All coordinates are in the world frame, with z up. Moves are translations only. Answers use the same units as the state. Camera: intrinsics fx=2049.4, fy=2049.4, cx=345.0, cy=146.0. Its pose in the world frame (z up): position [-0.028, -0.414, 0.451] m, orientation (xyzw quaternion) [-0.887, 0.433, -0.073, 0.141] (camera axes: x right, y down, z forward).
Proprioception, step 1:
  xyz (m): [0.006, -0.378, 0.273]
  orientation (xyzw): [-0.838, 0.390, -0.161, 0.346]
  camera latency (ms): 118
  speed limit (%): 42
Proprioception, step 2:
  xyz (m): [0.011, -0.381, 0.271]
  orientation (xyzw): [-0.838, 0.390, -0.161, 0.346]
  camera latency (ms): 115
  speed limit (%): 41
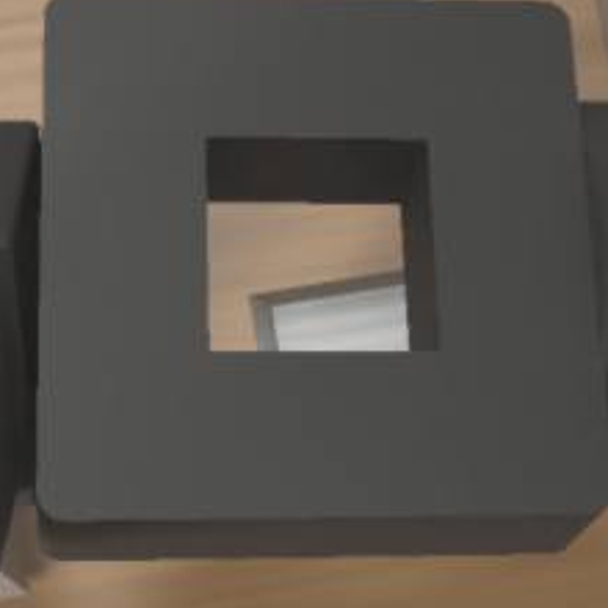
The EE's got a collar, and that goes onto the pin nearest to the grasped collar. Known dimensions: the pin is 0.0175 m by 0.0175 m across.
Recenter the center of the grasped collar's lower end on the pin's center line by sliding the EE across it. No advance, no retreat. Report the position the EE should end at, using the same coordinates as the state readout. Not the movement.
[0.011, -0.387, 0.271]
